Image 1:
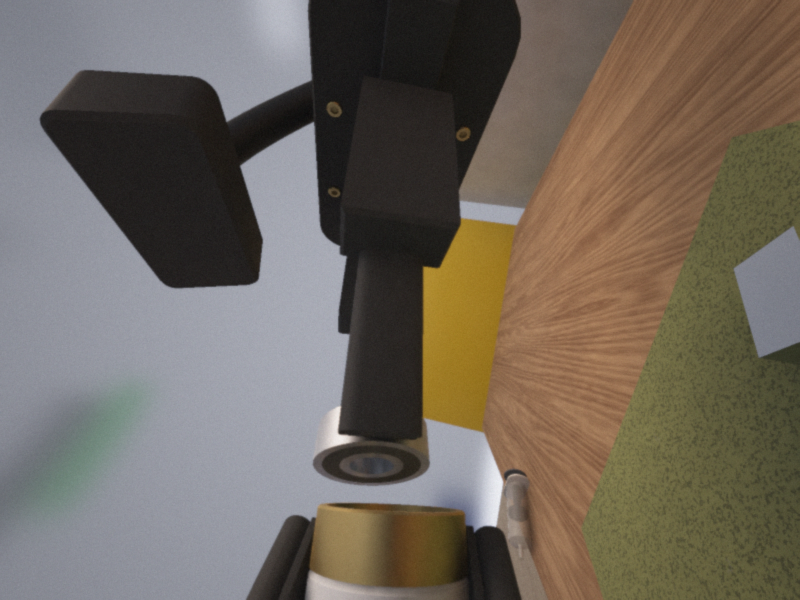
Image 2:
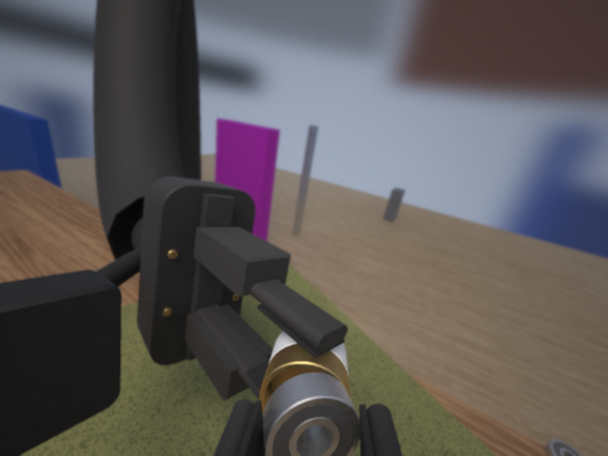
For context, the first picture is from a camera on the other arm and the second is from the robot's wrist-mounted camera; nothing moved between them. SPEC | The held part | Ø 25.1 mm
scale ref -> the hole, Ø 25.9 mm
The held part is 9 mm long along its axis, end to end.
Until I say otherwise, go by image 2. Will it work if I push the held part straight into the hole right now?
Not yet. Swing the held part's back end 17° left and 3° away from the camera, pivoting on its leading end. Shift the held part 1.2 mm left and 4.7 mm away from the camera. Then slide it straight in.
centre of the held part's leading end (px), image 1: (371, 466)
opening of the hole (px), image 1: (391, 507)
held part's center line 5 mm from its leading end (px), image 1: (372, 443)
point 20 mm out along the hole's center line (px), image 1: (396, 405)
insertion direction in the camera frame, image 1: [-0.04, 0.87, -0.49]
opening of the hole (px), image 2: (304, 403)
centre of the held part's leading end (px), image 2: (307, 412)
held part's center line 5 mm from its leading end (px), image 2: (311, 428)
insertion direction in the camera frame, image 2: [0.09, -0.18, 0.98]
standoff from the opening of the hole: 7.3 mm
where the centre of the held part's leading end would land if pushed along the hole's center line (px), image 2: (309, 391)
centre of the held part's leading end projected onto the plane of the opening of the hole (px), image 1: (368, 505)
